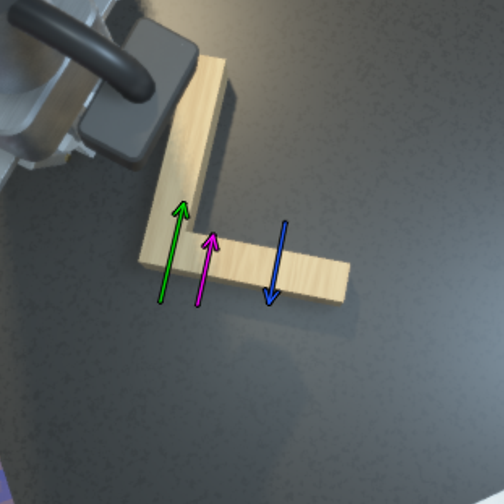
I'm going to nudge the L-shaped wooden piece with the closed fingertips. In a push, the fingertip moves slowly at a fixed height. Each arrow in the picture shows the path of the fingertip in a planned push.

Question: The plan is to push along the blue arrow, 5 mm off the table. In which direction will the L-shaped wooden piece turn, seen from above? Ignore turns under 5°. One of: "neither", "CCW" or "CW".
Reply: CW
